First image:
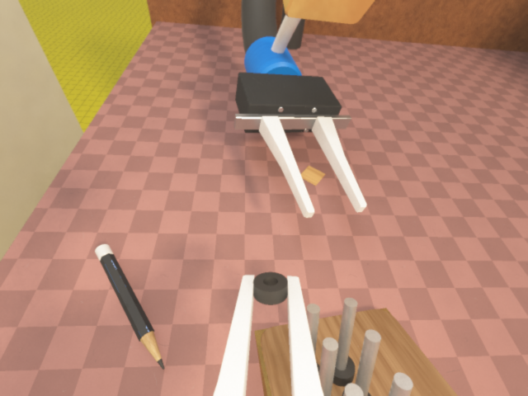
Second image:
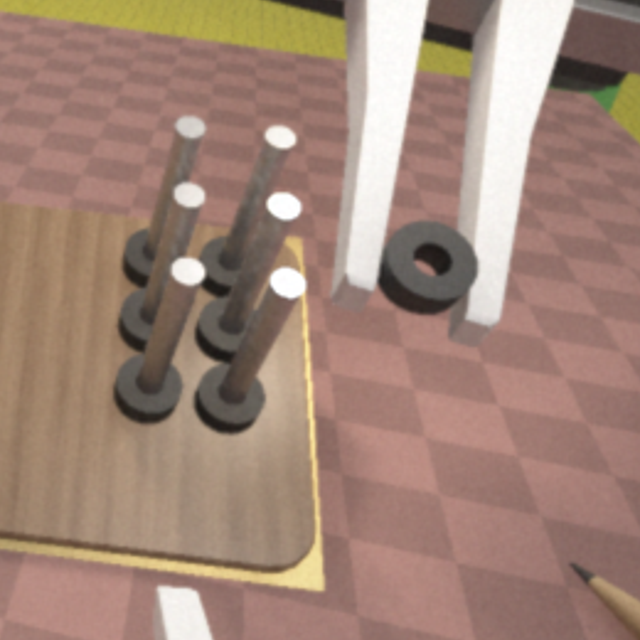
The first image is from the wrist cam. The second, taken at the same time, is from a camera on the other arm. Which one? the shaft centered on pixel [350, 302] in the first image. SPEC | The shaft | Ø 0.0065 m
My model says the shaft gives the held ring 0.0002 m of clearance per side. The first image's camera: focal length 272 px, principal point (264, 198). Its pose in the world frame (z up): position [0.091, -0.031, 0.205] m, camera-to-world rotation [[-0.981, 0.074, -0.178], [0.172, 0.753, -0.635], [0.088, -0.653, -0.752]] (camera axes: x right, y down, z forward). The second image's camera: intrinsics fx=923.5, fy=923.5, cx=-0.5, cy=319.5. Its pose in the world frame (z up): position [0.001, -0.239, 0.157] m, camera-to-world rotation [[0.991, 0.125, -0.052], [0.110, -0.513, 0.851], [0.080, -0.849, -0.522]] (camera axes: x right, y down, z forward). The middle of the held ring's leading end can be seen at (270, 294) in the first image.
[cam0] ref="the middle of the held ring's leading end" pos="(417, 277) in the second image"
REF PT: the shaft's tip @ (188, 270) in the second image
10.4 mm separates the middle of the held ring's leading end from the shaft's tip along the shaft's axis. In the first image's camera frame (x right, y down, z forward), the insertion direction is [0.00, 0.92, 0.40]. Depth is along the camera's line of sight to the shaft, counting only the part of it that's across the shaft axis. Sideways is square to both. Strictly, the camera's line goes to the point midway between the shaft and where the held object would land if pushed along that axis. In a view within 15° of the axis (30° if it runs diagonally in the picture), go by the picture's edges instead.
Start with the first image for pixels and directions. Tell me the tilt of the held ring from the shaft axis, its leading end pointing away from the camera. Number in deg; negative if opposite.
-7
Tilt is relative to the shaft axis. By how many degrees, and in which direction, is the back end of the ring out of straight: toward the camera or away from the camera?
7°, away from the camera
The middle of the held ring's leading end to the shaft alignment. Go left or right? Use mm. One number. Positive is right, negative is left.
38.7
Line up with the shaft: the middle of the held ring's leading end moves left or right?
right
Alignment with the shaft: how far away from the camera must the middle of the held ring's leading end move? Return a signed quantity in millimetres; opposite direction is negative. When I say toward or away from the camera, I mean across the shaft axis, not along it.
14.5
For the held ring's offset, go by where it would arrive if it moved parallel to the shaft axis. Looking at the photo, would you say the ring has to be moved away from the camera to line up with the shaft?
Yes
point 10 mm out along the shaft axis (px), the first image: (353, 286)
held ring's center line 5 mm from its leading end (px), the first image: (270, 285)
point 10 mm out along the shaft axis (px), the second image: (198, 240)
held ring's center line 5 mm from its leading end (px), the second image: (428, 264)
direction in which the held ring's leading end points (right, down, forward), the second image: [0.01, 0.43, 0.90]
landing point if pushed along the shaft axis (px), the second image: (396, 307)
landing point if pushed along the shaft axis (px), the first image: (270, 310)
